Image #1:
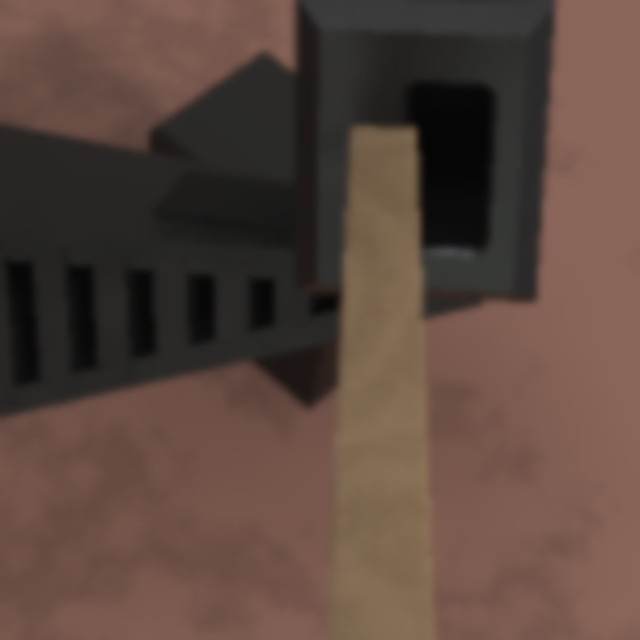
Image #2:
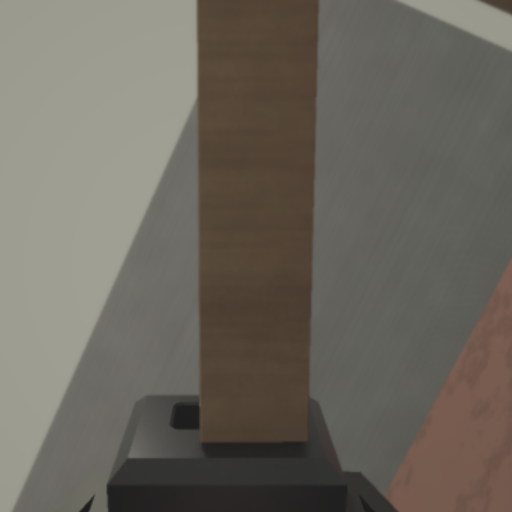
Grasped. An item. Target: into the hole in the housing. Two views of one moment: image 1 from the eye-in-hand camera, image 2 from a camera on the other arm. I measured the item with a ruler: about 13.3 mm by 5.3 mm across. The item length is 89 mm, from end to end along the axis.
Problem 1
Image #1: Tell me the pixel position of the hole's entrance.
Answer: (445, 169)

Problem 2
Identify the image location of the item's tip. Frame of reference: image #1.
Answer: (382, 200)

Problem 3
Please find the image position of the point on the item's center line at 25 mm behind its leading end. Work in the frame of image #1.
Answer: (381, 363)

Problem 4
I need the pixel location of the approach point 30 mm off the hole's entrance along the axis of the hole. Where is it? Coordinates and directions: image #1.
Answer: (433, 367)

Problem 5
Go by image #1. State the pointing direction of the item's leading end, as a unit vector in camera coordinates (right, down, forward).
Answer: [0.01, -0.39, 0.92]

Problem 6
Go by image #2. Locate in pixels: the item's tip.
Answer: (252, 432)

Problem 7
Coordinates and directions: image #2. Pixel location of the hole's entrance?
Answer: (229, 414)

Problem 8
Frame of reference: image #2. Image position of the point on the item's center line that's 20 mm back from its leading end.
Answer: (254, 277)

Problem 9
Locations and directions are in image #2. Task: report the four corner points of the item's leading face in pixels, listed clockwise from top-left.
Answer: (201, 423), (302, 422), (308, 441), (199, 442)

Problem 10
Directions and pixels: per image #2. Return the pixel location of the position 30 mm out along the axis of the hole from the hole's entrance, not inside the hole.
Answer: (229, 193)

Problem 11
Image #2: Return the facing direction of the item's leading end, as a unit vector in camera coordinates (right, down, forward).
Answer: [0.00, 0.99, 0.16]

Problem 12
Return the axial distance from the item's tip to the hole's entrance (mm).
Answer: 0

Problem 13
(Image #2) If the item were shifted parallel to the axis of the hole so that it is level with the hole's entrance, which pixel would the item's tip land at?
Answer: (252, 434)

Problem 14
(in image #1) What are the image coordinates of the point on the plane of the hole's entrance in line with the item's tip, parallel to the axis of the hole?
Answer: (382, 198)

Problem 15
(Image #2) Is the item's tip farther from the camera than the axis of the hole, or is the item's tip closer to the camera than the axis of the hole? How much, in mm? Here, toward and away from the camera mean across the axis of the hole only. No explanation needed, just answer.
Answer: 5 mm closer

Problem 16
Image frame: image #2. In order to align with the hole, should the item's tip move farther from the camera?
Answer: Yes

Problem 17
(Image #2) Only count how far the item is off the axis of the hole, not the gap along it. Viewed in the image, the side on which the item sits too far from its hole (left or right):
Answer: Right

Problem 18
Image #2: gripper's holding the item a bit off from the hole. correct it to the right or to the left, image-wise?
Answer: to the left

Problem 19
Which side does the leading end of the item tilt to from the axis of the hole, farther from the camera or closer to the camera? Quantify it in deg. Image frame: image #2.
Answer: 3° closer

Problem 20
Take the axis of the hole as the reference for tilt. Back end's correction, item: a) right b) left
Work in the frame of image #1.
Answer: b

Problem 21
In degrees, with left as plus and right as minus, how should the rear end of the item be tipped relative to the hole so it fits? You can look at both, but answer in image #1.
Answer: +3°
